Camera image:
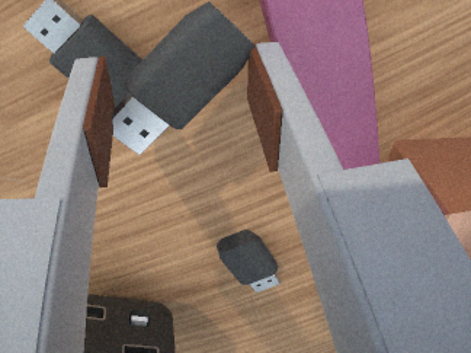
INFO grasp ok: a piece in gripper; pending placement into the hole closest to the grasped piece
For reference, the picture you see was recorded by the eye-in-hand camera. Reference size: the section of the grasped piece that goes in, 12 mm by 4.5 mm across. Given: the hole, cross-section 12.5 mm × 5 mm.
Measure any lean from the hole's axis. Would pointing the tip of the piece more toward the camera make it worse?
Yes

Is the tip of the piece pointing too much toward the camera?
Yes

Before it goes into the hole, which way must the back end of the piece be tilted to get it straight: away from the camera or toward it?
The back end must be tilted 9° toward the camera.

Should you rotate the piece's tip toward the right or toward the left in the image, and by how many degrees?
Toward the right, 29°

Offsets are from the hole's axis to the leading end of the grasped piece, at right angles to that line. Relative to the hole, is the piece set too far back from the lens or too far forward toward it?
Too far forward toward the lens, 4 mm.

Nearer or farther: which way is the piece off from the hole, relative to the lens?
Nearer
